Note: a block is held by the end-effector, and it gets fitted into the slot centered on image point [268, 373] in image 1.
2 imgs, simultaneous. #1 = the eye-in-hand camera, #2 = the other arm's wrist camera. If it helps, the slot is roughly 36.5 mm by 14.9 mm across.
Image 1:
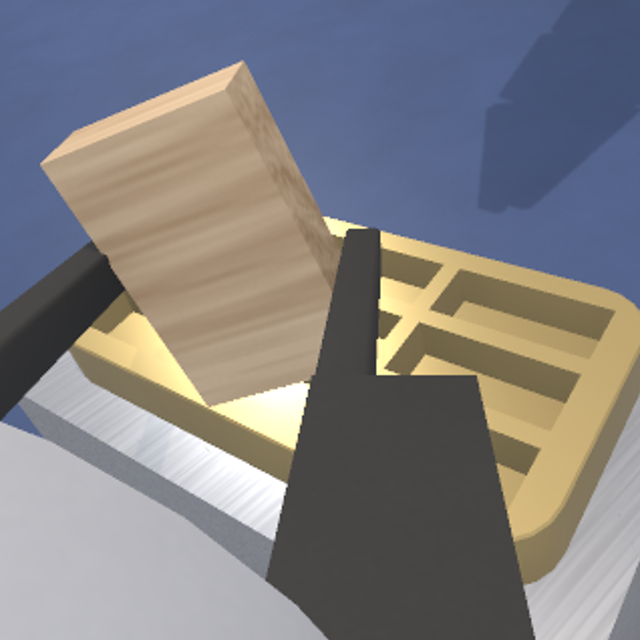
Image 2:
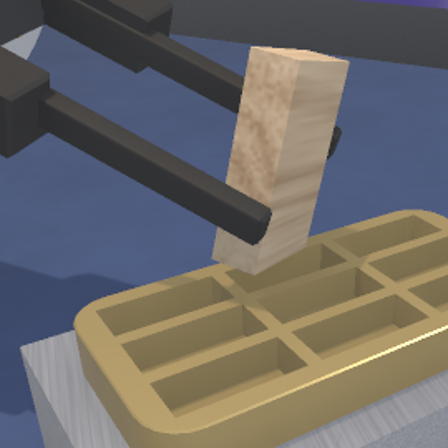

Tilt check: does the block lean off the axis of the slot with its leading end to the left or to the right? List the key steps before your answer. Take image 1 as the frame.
Leading end at (292, 363)
50 mm back along its center line: (166, 153)
If it were straight, that would be at (217, 156)
The difference has a component of 46.5 px to the left
At about 6.05 px/mm, that's 46.5 / 6.05 = 7.7 mm
Its rear end leans asin(7.7 / 50) = 9° that way, so its leading end points to the right
Answer: right
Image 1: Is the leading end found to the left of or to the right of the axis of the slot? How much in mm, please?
right, 5.4 mm
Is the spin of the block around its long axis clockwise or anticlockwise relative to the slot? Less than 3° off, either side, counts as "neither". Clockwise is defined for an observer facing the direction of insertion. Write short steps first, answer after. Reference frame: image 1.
Across its leading end, its midline runs from (216, 384) to (372, 340)
Matched to the slot, that would run from (237, 352) to (356, 375)
So it's rolled about 31° anticlockwise
Answer: anticlockwise
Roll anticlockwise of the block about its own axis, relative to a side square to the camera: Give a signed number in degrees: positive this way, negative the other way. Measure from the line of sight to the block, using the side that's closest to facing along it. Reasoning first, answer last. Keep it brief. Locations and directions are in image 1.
Across its leading end, its midline runs from (216, 384) to (372, 340)
Square to the camera, that would run from (215, 409) to (366, 318)
So it's rolled about 28° clockwise
Answer: -28
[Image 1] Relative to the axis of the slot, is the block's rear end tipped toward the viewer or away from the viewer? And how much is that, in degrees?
away, 12°
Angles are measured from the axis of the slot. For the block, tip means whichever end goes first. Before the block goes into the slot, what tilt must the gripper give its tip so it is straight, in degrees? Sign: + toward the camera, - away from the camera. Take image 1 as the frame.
-12°
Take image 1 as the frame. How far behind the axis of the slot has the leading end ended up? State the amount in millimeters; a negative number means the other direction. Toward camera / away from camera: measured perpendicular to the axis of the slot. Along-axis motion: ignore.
-7.3
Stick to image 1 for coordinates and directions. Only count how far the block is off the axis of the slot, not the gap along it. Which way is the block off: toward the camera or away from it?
Toward the camera, 7.3 mm.
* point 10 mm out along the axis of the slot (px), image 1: (255, 341)
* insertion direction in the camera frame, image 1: [0.20, 0.76, 0.62]
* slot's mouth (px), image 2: (286, 266)
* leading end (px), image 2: (261, 253)
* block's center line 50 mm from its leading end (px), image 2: (297, 84)
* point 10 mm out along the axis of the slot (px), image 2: (286, 237)
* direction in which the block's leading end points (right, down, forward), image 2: [-0.22, 0.89, 0.39]
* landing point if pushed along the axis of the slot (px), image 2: (261, 274)
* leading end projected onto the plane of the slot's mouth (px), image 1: (300, 387)
